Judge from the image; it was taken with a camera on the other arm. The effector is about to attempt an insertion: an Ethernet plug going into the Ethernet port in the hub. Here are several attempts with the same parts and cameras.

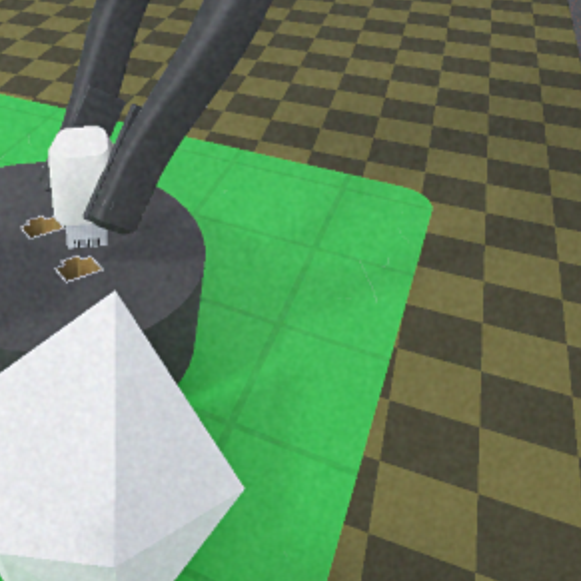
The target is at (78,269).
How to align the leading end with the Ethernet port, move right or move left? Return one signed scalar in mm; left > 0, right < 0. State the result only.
2.3

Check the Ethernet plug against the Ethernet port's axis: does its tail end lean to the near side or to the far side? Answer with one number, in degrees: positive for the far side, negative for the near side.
-16

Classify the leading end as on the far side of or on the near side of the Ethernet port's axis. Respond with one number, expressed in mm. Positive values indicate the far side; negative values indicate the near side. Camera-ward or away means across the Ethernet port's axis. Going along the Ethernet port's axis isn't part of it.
1.0

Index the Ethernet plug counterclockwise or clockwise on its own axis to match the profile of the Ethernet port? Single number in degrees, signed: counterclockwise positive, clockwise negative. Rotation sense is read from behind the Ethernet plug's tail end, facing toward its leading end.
24

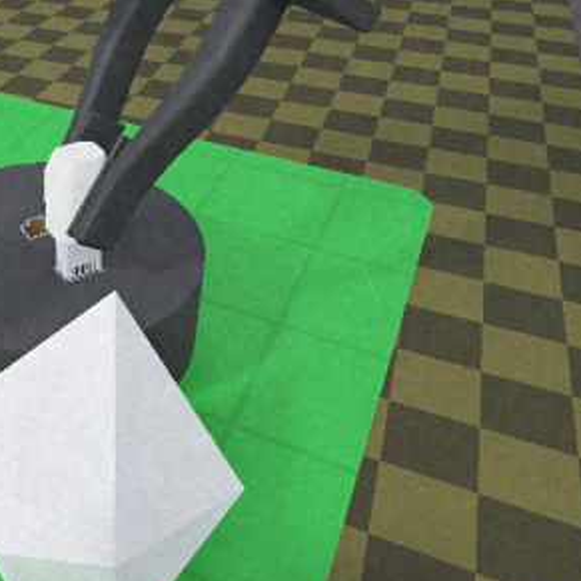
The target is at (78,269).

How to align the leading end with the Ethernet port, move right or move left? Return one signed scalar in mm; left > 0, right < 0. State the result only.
0.0

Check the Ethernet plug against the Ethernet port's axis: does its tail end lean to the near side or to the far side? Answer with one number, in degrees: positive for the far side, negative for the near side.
0

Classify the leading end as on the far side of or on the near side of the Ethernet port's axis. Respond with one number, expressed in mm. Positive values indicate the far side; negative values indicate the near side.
0.1

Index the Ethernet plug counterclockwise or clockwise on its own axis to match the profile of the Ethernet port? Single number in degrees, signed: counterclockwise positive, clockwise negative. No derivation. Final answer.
0

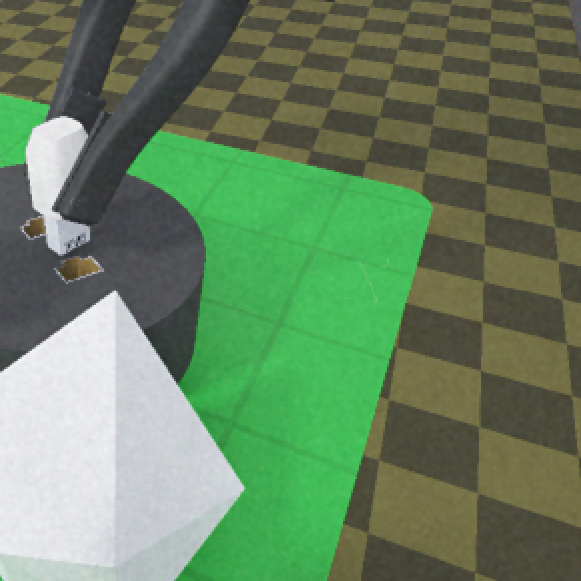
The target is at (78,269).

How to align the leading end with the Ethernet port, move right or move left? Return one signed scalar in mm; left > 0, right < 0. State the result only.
-2.9

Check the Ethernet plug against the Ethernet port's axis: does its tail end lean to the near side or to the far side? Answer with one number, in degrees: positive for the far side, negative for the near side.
0

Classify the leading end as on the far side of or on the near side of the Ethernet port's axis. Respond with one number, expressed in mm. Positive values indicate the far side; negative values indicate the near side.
8.7

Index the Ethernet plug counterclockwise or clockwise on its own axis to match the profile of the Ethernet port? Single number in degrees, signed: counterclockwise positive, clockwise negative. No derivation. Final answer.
-10

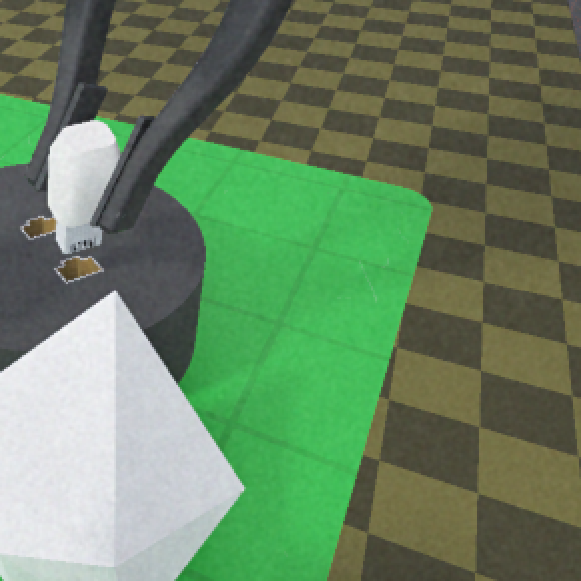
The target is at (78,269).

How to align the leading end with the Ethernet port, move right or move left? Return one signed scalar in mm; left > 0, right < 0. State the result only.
-0.2

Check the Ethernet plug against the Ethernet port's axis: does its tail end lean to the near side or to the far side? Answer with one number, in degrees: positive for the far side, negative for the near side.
-12

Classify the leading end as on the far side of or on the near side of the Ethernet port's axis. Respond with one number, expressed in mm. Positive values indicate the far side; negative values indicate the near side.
-1.4

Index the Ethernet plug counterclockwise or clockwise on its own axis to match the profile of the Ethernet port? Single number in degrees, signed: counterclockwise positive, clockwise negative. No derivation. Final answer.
5

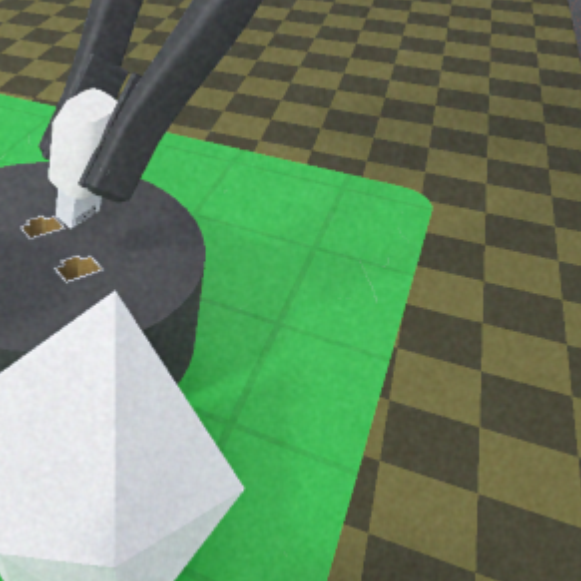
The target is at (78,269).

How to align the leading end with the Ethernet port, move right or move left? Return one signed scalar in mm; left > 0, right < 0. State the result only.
-0.3

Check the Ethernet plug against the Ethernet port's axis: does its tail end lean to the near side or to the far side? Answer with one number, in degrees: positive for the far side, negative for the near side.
-12

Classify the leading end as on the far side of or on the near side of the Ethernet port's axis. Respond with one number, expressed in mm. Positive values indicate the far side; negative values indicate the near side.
4.1

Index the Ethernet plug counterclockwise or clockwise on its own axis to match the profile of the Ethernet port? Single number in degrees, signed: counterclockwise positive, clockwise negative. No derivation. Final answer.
-16

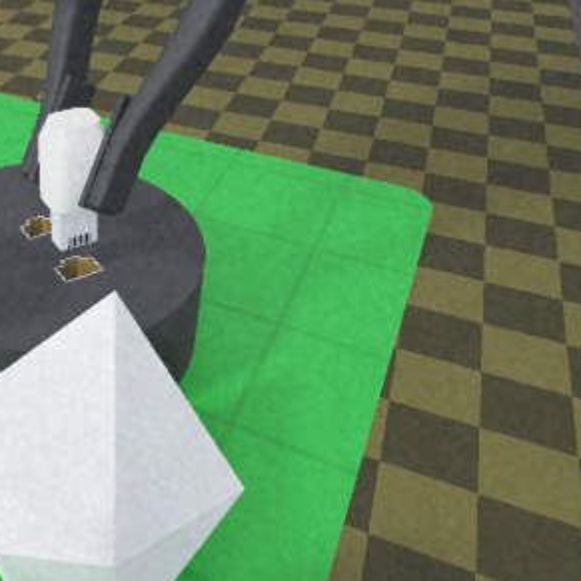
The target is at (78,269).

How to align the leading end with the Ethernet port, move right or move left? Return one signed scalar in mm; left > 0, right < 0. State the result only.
-1.3

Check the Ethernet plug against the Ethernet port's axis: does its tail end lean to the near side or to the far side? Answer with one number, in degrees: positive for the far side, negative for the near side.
0

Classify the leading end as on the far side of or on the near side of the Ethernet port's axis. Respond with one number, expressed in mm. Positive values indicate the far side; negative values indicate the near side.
0.7

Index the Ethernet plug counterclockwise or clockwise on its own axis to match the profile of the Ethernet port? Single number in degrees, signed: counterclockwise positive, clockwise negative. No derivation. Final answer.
2

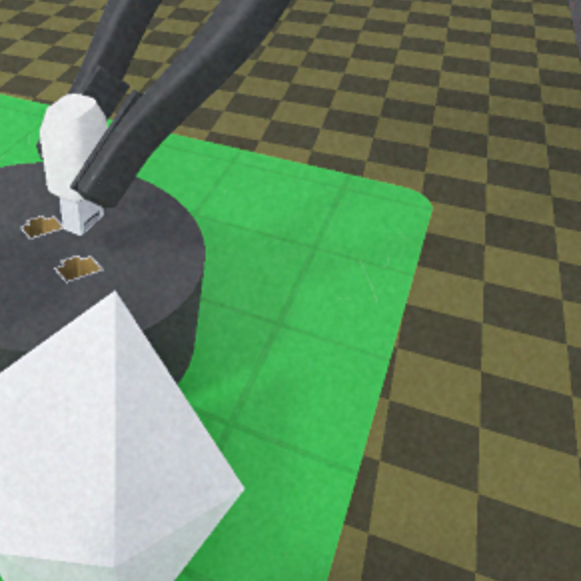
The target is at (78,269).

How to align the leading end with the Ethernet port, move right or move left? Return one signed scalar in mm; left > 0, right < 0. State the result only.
1.5

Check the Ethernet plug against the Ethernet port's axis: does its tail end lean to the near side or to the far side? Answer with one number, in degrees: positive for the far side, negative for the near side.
-4

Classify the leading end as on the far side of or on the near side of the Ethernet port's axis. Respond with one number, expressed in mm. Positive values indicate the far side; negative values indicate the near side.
8.3

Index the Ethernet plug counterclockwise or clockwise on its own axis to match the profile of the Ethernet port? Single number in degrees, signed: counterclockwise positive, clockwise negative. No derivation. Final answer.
-24

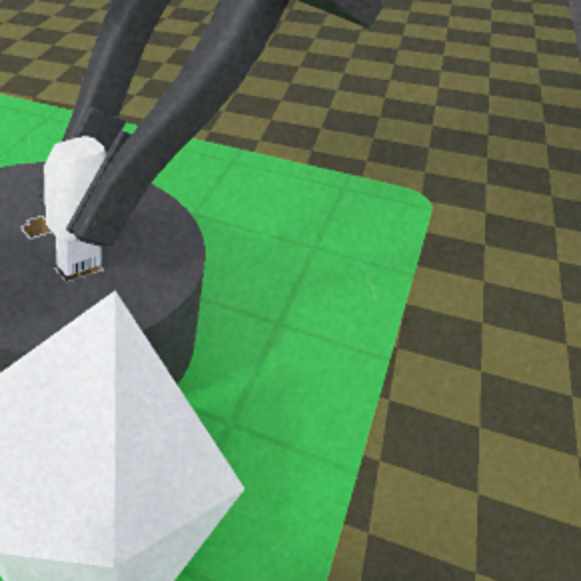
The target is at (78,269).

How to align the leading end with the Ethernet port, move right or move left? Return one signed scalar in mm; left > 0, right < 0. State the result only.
0.0

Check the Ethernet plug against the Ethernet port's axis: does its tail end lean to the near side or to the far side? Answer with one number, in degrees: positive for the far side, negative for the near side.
0

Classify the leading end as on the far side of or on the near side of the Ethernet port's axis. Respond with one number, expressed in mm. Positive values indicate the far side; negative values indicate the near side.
0.0

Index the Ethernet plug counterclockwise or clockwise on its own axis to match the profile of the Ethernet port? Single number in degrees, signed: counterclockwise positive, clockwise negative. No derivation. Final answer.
0
